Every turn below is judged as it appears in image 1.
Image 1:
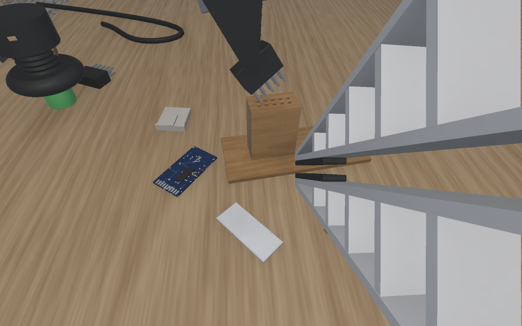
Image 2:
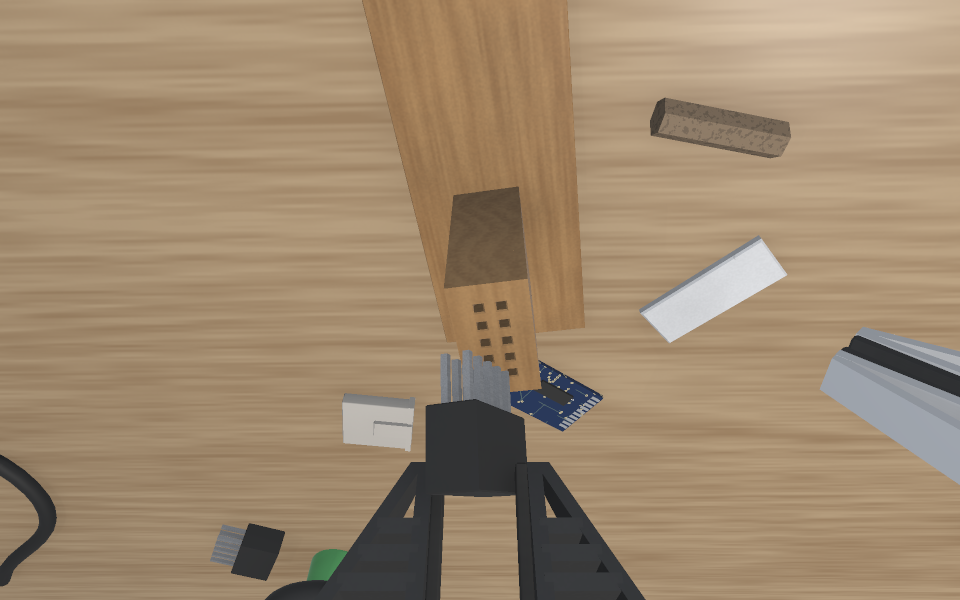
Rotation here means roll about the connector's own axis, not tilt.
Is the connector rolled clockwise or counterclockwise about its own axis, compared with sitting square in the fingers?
Counterclockwise
